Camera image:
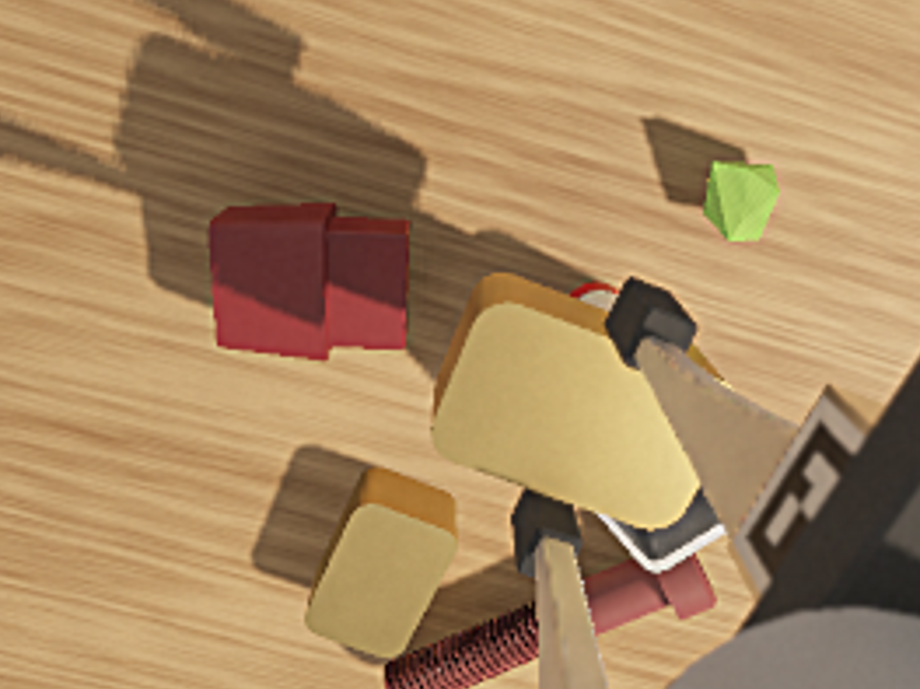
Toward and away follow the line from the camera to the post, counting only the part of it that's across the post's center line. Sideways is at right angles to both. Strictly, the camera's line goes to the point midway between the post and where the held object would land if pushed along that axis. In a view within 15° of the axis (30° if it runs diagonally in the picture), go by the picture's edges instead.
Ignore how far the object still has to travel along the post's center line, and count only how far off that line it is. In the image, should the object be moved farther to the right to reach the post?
Yes
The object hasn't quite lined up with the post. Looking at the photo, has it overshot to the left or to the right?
It has overshot to the left.
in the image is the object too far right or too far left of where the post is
too far left
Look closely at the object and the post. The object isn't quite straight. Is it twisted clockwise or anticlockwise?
anticlockwise
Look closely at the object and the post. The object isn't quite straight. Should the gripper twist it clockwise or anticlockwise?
clockwise
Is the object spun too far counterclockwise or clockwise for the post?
Counterclockwise
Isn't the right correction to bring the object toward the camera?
No
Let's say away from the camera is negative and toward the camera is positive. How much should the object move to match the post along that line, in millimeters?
-30.6 mm
